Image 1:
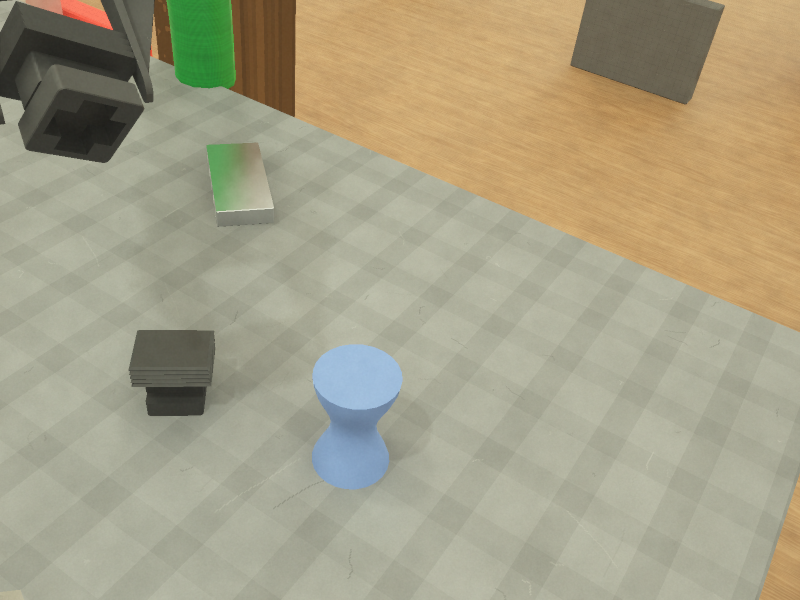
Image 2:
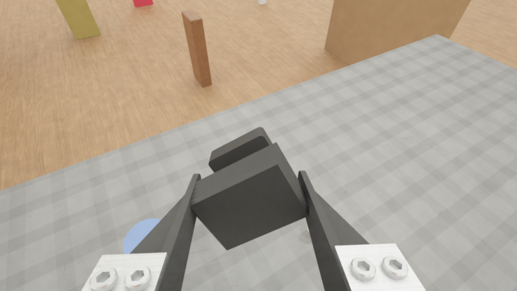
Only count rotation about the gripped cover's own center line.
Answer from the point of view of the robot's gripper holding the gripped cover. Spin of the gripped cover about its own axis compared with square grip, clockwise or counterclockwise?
Counterclockwise
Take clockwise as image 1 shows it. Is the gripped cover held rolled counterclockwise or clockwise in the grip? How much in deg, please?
Clockwise, 28°
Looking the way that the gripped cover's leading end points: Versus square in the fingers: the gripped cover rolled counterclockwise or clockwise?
Counterclockwise
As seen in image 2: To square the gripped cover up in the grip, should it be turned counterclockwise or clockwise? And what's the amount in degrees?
Clockwise, 28°
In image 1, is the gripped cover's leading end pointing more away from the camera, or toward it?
Toward
